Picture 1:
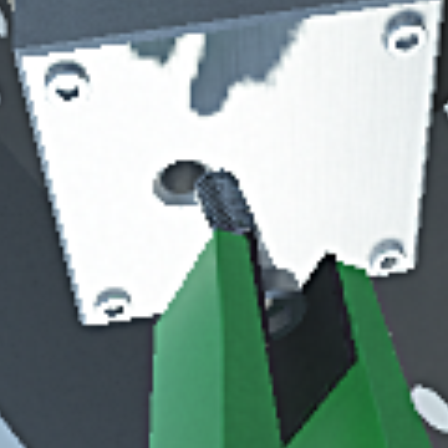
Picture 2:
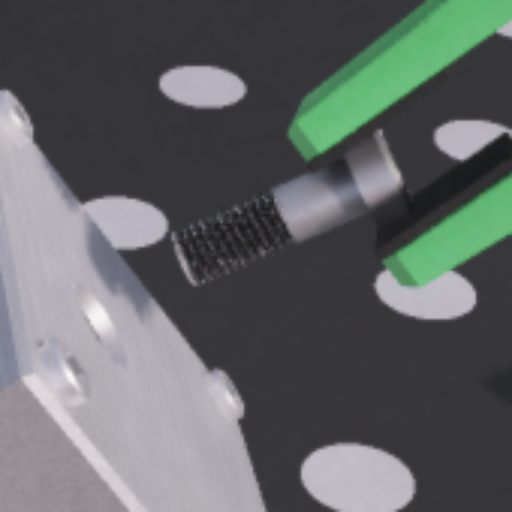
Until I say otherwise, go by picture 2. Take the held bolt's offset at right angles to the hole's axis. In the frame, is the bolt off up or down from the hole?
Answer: up

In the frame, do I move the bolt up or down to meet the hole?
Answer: down

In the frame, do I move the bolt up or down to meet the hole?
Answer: down

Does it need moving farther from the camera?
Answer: No.

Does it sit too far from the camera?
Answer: Yes.

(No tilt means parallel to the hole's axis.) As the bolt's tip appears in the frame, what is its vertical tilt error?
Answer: Tip tilted up

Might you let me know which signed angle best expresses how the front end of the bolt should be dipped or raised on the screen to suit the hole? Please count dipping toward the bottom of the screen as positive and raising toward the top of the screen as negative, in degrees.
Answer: +7°

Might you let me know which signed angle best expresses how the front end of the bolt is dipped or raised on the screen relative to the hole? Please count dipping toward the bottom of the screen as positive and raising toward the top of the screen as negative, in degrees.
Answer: -7°

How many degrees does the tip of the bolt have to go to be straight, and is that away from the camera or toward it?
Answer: 2°, away from the camera
